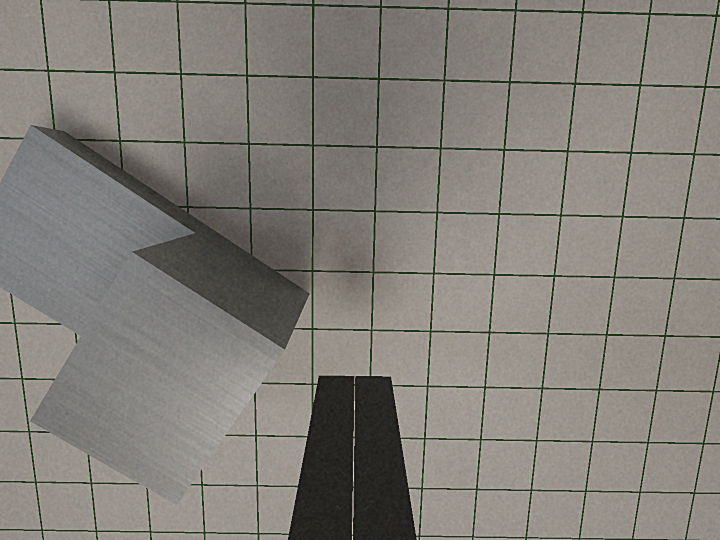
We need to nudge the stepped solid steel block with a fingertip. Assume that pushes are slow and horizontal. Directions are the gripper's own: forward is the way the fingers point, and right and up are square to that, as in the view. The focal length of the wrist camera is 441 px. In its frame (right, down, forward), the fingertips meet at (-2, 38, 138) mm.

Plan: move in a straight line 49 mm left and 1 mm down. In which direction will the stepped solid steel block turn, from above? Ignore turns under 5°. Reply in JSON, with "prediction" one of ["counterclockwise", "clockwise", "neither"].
{"prediction": "clockwise"}
